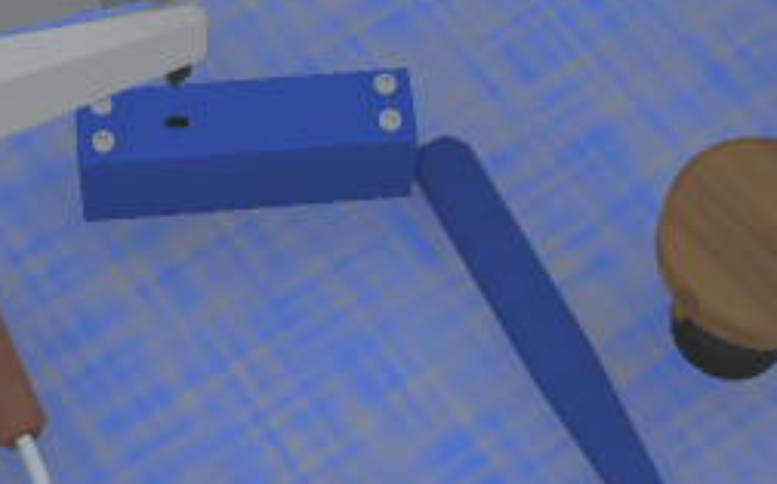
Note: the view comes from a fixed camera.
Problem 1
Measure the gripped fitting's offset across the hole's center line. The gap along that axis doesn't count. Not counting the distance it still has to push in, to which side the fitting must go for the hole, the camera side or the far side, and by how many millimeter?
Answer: To the far side, 1.3 mm.
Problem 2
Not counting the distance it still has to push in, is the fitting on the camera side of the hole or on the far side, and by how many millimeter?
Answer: On the camera side, 1.3 mm.
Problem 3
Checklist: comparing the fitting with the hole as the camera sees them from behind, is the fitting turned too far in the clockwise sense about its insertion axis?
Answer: No
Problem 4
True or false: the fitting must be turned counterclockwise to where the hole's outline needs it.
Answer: False
